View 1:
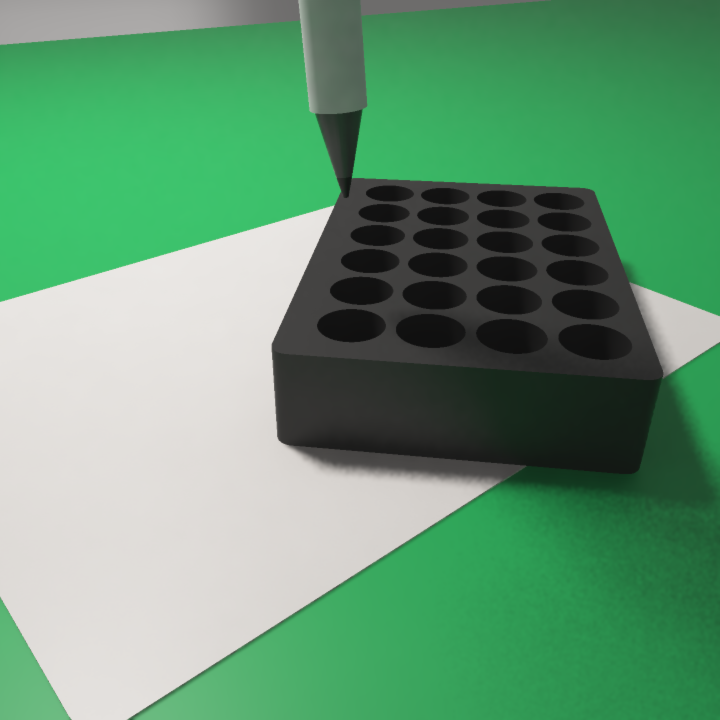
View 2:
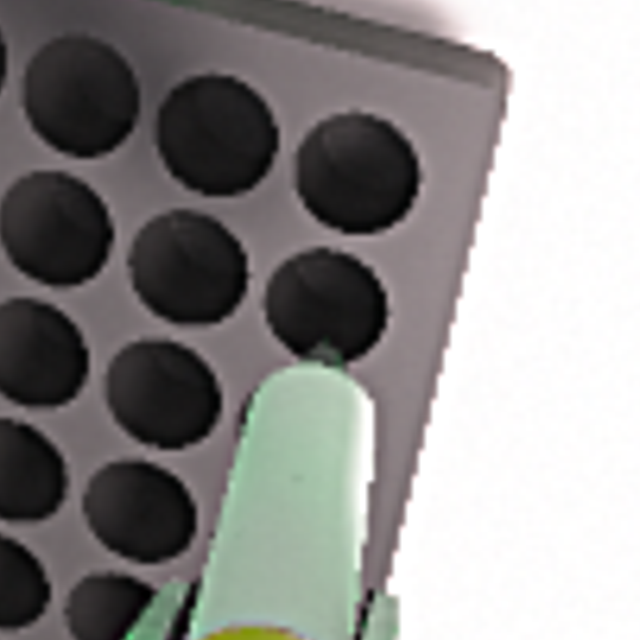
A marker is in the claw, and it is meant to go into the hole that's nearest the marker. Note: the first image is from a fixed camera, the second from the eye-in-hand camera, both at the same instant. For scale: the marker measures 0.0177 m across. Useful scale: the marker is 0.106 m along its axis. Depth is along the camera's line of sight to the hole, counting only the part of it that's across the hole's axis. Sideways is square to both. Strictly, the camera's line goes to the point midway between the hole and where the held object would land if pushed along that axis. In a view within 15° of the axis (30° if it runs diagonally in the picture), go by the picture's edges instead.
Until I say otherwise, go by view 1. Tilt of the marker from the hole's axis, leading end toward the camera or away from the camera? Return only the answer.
toward
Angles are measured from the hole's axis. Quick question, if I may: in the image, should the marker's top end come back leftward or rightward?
It should come back 4° rightward.
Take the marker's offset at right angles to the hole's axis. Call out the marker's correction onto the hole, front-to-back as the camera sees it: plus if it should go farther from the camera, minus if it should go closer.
+7.2 mm
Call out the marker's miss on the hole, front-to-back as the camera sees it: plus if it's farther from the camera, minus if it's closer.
-7.2 mm
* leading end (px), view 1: (345, 197)
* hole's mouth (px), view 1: (361, 290)
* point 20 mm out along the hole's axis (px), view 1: (361, 237)
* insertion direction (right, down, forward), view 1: [0.00, 0.85, 0.53]
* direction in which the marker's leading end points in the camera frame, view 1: [0.08, 0.87, 0.49]
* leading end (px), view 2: (327, 344)
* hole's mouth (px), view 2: (325, 307)
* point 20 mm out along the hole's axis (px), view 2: (307, 345)
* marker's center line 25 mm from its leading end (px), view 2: (313, 412)
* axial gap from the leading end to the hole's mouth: 36.9 mm
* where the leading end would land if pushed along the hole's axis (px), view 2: (358, 274)
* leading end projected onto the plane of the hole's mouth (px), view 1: (346, 299)
